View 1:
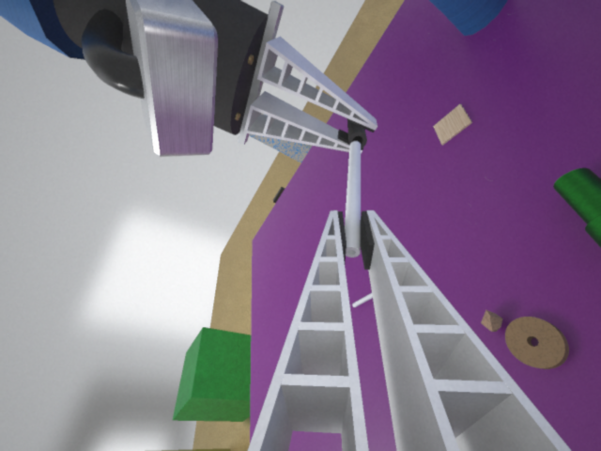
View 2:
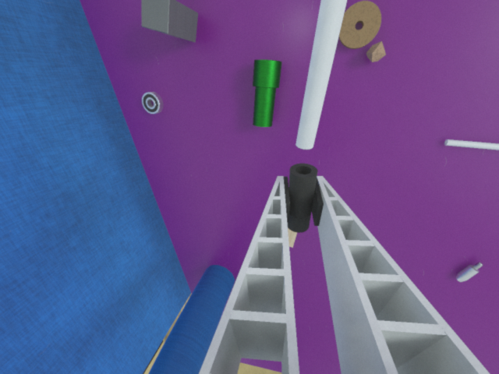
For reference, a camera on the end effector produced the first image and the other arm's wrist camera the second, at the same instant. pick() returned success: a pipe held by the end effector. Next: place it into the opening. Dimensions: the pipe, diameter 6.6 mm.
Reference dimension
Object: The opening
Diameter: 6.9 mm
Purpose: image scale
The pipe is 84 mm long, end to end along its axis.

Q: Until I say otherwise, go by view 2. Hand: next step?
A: Tilt the pipe's tail end 5° left, pivoting on its tip. Shift the pipe 0.7 mm right and 3.5 mm away from the camera. Then push it straight in.
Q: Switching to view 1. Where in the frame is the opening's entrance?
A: (357, 141)
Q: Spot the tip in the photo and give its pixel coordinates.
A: (355, 146)
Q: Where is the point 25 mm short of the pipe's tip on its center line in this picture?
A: (354, 168)
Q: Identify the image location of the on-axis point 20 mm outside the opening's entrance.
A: (359, 154)
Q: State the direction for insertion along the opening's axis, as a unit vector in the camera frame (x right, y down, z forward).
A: [0.11, -0.66, 0.74]
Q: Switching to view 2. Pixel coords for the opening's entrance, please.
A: (303, 170)
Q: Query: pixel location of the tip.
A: (304, 145)
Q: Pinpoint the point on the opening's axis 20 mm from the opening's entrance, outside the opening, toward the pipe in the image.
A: (308, 125)
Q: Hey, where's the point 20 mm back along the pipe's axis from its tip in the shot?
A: (315, 90)
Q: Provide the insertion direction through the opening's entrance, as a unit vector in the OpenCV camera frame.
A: [0.06, 0.81, 0.59]
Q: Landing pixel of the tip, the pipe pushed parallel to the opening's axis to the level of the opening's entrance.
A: (301, 174)
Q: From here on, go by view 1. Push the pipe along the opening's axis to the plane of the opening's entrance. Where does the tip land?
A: (354, 137)
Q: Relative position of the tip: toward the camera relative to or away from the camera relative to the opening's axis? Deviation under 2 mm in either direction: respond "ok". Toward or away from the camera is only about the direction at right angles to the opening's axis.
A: toward
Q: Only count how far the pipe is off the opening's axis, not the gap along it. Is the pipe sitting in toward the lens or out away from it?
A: in
